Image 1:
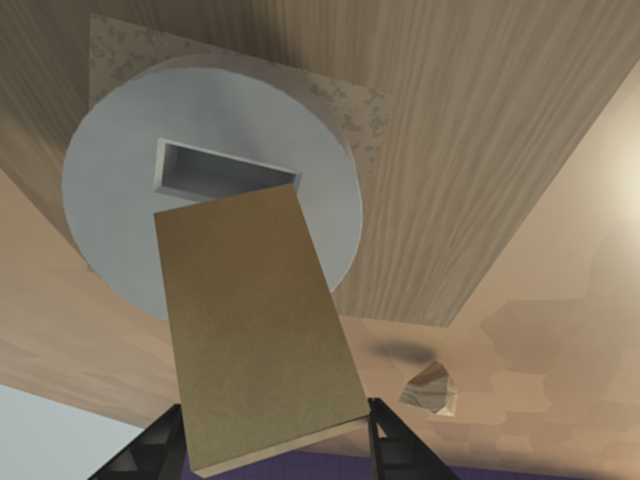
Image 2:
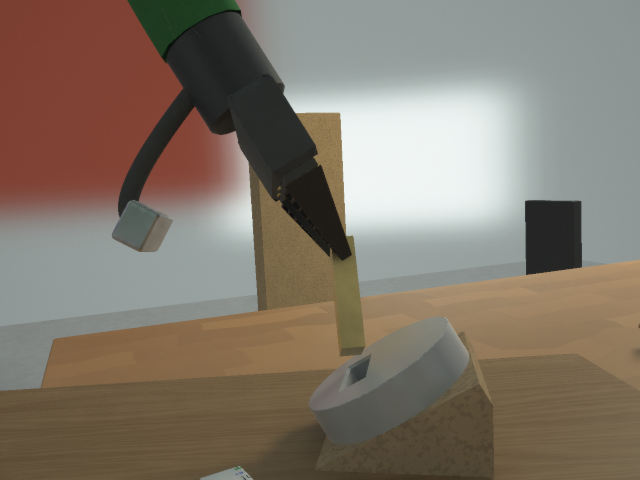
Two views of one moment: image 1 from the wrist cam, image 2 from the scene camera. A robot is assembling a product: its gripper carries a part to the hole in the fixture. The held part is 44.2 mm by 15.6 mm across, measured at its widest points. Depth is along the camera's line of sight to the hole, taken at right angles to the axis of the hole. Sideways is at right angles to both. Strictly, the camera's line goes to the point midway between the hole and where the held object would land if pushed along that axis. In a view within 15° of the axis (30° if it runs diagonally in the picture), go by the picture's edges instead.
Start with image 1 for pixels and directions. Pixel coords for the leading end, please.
(227, 211)

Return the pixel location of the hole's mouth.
(227, 182)

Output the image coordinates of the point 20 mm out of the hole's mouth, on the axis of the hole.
(216, 208)

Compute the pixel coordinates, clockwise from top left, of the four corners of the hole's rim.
(163, 144), (295, 176), (285, 217), (159, 188)

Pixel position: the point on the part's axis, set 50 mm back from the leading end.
(262, 353)

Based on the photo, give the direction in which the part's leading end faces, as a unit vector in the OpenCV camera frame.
[-0.29, -0.82, 0.50]

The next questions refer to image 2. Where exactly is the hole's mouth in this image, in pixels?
(355, 371)

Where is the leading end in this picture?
(351, 351)

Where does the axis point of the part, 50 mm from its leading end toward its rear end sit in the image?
(344, 280)

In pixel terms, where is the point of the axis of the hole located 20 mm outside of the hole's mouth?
(340, 346)

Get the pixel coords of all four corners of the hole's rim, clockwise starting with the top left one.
(349, 366), (369, 355), (363, 377), (341, 389)

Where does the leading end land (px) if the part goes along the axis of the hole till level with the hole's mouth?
(361, 367)

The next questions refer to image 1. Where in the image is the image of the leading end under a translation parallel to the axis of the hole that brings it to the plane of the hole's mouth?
(233, 194)

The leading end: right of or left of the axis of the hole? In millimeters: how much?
right, 3.6 mm

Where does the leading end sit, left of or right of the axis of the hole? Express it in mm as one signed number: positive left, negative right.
-3.6

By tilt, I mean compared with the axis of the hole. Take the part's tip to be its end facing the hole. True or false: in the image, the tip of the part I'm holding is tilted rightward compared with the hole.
False

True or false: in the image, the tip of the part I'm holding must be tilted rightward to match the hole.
True

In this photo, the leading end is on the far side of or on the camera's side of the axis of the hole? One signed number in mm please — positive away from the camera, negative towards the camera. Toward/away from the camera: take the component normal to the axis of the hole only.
3.7

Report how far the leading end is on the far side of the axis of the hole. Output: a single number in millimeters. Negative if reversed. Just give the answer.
3.7

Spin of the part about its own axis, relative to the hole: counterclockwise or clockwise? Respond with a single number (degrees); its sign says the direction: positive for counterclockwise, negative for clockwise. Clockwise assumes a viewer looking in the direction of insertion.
17

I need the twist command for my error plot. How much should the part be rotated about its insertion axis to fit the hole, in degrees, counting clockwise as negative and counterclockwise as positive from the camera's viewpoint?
-17°

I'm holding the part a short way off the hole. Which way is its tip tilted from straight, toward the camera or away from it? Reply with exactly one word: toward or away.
toward

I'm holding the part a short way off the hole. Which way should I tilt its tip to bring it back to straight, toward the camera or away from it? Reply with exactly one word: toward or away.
away

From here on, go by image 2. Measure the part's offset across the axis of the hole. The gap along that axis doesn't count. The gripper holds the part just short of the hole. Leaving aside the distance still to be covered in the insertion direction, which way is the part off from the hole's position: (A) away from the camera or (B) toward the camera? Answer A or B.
A
